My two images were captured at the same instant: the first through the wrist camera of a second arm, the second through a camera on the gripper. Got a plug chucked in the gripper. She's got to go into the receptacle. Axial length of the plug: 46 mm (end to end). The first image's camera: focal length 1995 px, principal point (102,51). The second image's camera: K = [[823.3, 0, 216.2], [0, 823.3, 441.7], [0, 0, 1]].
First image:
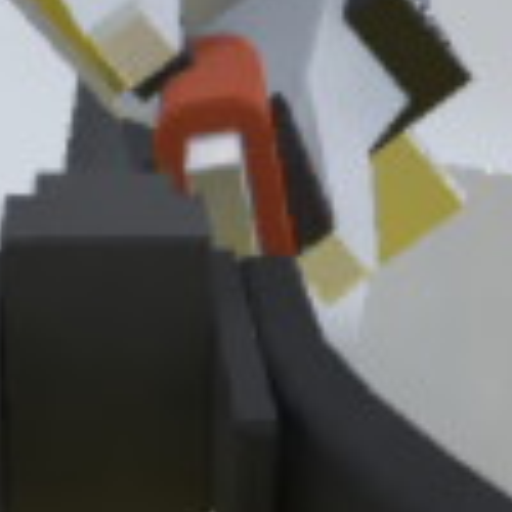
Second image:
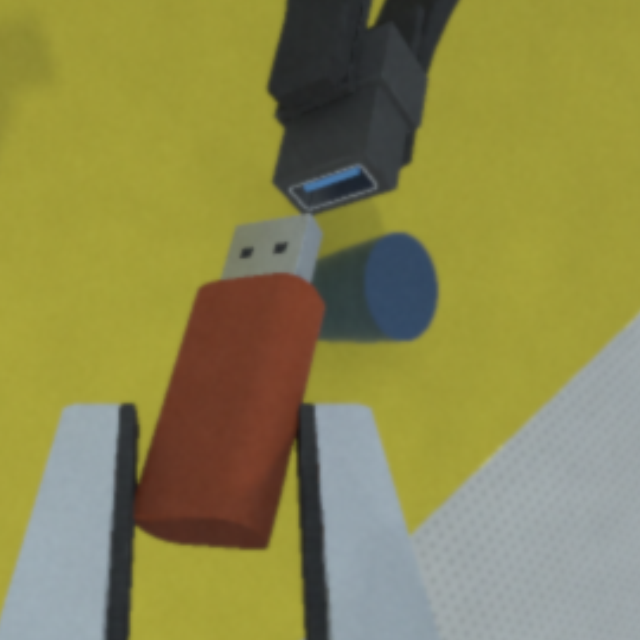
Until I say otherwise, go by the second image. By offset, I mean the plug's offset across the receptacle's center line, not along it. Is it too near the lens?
Yes

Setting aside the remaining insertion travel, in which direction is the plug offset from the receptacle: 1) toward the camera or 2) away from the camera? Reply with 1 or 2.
1

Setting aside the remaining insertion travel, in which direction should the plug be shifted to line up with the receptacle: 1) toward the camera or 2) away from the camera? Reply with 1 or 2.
2

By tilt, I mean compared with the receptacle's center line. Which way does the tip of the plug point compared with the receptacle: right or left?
Right

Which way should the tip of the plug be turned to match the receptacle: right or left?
Left

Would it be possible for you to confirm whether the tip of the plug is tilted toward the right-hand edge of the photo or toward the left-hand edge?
It is tilted toward the right-hand edge.

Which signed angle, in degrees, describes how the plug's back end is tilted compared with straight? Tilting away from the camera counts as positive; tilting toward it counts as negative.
-2°

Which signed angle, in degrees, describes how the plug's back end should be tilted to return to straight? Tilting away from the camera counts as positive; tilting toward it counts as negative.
+2°

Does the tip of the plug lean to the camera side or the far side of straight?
It leans to the far side, by 2°.

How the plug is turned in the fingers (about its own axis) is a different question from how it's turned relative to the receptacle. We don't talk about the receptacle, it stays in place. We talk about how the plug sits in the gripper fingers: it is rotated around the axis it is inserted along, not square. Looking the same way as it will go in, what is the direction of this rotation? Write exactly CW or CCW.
CCW

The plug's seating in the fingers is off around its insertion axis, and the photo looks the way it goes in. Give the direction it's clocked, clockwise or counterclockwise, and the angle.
counterclockwise, 29°

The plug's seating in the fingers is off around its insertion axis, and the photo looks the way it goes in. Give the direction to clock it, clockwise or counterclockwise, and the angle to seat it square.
clockwise, 29°

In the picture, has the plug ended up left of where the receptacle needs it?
Yes

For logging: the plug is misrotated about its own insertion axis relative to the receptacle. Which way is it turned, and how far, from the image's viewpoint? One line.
clockwise 10 degrees

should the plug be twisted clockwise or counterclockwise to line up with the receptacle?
counterclockwise

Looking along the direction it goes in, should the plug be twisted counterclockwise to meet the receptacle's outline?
Yes.
